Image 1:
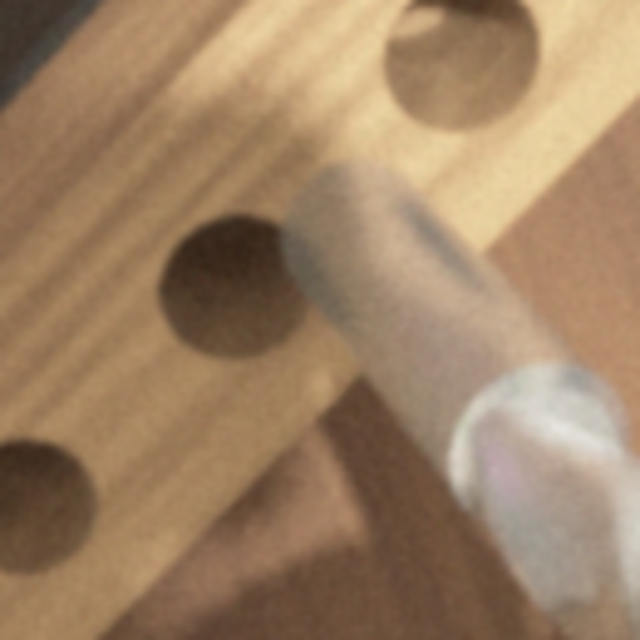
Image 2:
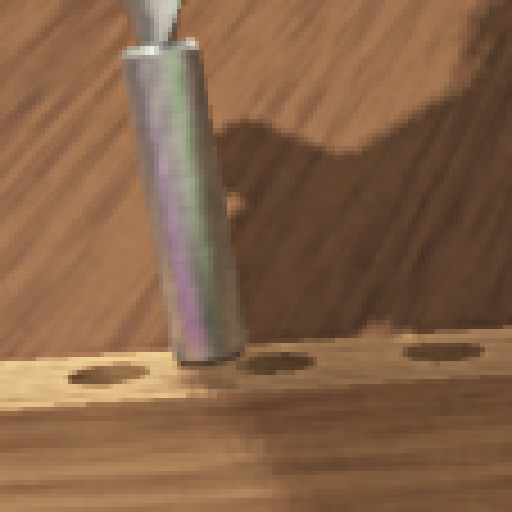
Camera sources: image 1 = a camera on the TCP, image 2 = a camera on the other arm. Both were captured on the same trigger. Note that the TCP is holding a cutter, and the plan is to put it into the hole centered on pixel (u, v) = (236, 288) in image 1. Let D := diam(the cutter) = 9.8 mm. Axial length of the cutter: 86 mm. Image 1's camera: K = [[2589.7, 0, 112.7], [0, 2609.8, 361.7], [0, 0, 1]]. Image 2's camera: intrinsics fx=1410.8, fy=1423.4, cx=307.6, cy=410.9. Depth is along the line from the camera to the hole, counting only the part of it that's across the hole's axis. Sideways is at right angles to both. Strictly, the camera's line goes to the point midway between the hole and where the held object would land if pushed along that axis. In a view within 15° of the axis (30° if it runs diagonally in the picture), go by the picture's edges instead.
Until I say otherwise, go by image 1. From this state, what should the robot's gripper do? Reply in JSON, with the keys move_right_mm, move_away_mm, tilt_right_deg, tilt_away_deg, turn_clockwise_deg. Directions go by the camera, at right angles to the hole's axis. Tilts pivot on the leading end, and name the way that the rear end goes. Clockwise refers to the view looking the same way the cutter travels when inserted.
{"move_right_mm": -8.4, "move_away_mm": 0.8, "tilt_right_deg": -5, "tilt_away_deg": 1, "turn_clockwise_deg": 0}
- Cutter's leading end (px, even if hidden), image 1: [351, 227]
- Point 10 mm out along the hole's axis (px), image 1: [259, 349]
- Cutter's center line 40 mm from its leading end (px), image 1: [557, 471]
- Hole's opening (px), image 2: [275, 363]
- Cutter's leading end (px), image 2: [211, 358]
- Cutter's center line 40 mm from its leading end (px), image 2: [156, 31]
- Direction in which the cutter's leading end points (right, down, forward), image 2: [0.15, 0.96, 0.25]
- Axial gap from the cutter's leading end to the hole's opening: 1 mm
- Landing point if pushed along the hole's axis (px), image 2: [211, 362]
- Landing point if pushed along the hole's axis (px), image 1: [349, 225]
